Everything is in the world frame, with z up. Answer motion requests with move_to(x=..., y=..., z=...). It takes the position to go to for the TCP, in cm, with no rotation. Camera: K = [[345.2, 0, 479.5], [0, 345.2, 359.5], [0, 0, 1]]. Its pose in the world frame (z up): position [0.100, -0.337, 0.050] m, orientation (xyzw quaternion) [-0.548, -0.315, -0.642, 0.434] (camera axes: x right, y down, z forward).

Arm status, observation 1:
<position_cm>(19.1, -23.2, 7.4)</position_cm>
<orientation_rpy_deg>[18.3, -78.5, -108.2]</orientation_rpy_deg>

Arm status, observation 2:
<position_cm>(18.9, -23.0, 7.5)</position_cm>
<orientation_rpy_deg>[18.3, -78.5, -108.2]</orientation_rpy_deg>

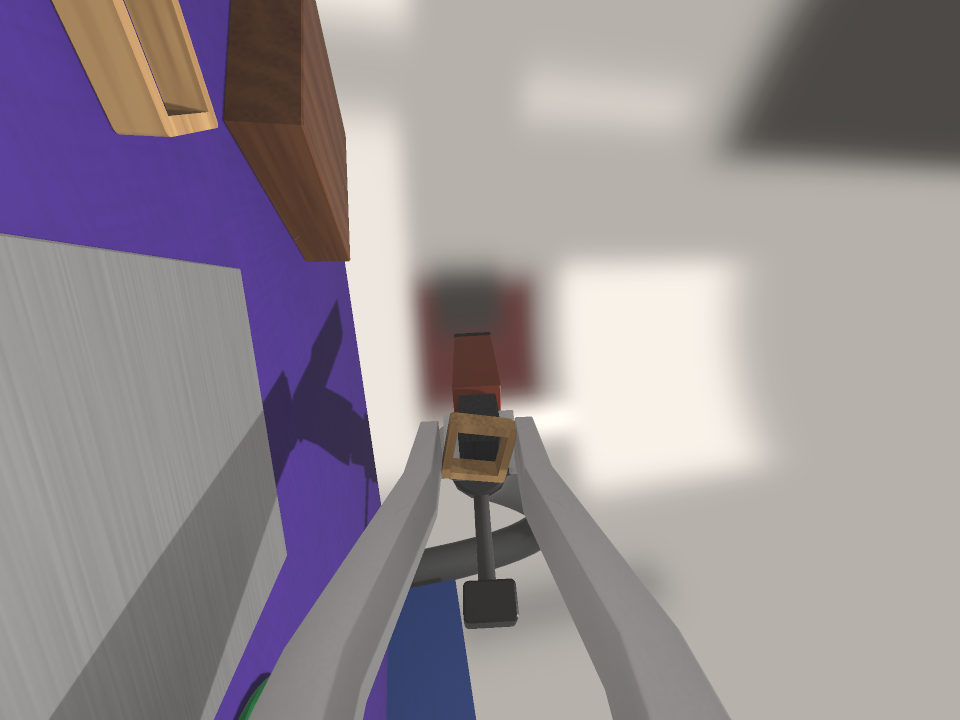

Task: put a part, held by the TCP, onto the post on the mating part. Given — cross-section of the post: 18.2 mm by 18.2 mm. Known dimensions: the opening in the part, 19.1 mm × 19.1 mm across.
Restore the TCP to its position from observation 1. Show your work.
Now at (18.9, -23.0, 7.5)
Move by (0.2, -0.2, -0.1)
x: 18.9 + 0.2 = 19.1
y: -23.0 - 0.2 = -23.2
z: 7.5 - 0.1 = 7.4
=> move_to(x=19.1, y=-23.2, z=7.4)
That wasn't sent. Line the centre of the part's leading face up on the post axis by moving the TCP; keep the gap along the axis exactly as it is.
move_to(x=19.7, y=-23.0, z=7.7)
